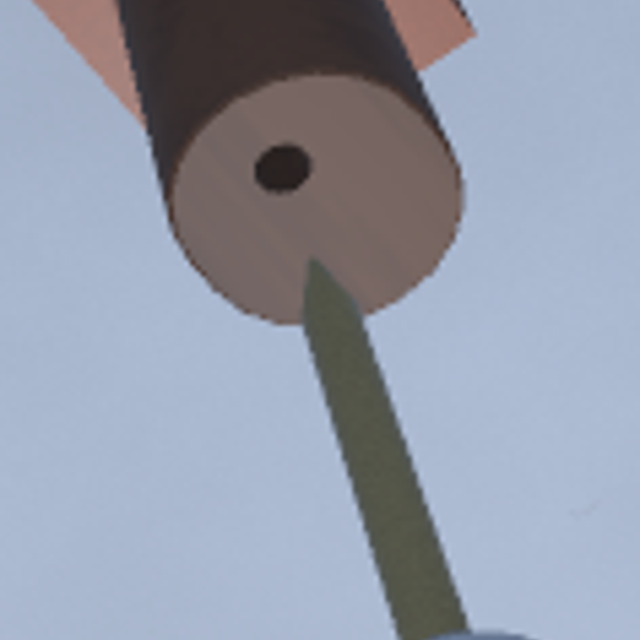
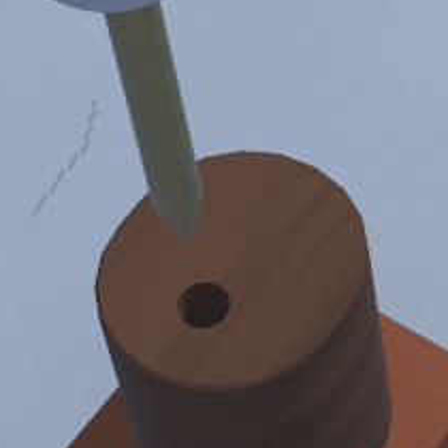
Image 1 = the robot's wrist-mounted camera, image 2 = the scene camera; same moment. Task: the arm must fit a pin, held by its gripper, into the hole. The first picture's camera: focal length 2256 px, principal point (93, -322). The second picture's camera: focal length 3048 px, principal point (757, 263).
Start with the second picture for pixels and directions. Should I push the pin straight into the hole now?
Yes. It's lined up and straight, so guide it straight in.
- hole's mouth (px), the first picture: (283, 169)
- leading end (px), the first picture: (312, 259)
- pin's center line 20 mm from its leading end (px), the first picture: (382, 476)
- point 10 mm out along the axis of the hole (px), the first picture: (312, 257)
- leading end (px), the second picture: (187, 237)
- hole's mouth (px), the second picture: (203, 305)
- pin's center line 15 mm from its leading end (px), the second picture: (160, 127)
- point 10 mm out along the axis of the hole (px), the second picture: (187, 238)
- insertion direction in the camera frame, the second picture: [-0.03, 0.52, 0.85]
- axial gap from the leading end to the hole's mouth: 10.2 mm
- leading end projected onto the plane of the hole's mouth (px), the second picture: (203, 306)
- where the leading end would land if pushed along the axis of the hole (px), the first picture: (281, 169)
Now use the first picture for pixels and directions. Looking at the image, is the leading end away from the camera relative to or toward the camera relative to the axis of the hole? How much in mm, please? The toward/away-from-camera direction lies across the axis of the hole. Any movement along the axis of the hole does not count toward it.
0.0 mm
